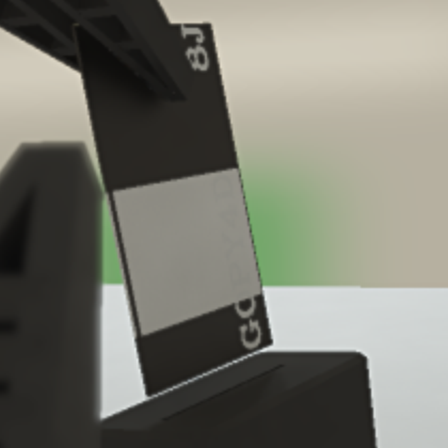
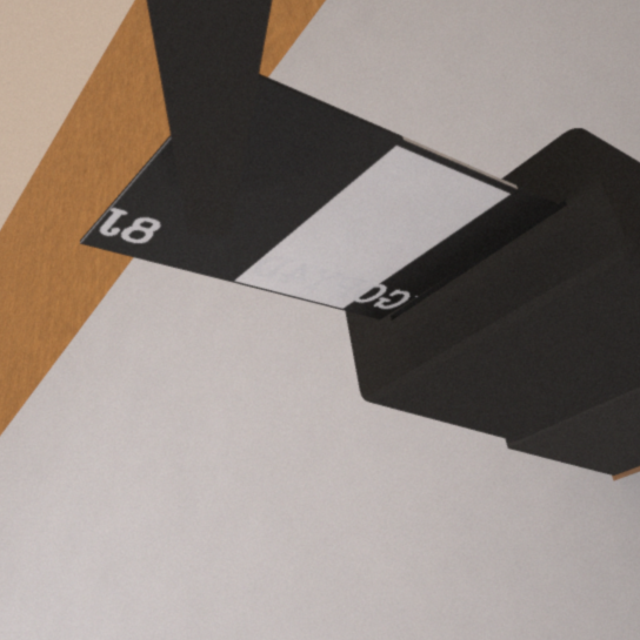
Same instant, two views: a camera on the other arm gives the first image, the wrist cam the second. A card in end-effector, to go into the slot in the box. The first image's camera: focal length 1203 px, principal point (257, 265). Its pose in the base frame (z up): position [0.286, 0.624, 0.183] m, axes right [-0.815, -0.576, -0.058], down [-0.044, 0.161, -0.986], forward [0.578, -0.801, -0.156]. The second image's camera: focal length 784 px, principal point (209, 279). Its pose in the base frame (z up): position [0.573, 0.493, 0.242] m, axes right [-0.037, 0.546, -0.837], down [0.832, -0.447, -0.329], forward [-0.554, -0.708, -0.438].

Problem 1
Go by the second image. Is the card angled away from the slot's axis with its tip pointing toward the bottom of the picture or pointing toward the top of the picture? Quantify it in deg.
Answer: 3 degrees up

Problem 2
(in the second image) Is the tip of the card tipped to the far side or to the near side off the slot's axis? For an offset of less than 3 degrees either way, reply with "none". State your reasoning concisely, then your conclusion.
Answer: Tip at (460, 267)
50 mm back along its center line: (299, 214)
If it were straight, that would be at (295, 199)
The difference has a component of 8.7 px to the near side
At about 2.65 px/mm, that's 8.7 / 2.65 = 3.3 mm
Its back end leans asin(3.3 / 50) = 4° that way, so its tip points to the far side
Final answer: far side

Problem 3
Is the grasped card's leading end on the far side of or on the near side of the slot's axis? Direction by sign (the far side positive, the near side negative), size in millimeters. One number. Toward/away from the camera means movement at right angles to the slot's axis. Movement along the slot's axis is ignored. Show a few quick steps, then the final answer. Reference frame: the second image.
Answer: The second image: tip at (460, 267), slot at (470, 265)
The first image: tip at (214, 369), slot at (228, 390)
Let g be the gap along the axis, d the offset away from the second image's camera, and s the offset downward in the second image
s ≈ 1.2 mm
In the second image it looks 1.8 mm out along the axis: 0.7 g + 0.71 d = 1.8
In the first image it looks -2.9 mm across the axis (right is positive): 0.99 d - 0.11 s = -2.9
Solving: g = 5.4 mm, d = -2.8 mm
Final answer: -2.8
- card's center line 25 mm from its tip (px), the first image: (195, 270)
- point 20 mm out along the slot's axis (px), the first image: (219, 310)
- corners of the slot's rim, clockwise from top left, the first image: (162, 418), (280, 365), (285, 365), (168, 419)
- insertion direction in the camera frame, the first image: [0.12, 0.99, 0.12]
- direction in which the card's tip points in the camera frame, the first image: [0.19, 0.98, 0.08]
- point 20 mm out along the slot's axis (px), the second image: (411, 241)
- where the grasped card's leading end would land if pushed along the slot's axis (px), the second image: (475, 273)
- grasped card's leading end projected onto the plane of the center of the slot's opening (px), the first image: (217, 390)
